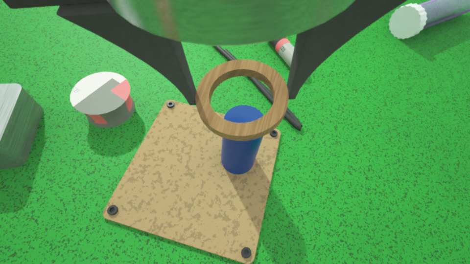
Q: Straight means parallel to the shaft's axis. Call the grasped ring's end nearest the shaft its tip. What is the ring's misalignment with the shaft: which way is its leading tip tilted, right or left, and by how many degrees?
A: Right, 7 degrees
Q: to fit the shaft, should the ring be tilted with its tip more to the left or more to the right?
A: left
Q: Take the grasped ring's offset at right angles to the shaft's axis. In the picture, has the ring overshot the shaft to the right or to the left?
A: It has overshot to the left.
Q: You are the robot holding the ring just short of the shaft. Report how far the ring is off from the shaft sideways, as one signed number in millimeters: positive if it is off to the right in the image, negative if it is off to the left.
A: -3.5 mm
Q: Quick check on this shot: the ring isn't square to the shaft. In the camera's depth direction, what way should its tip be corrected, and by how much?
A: Toward the camera, 6°
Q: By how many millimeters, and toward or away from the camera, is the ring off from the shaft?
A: 2.9 mm toward the camera.
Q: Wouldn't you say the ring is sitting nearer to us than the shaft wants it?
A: Yes
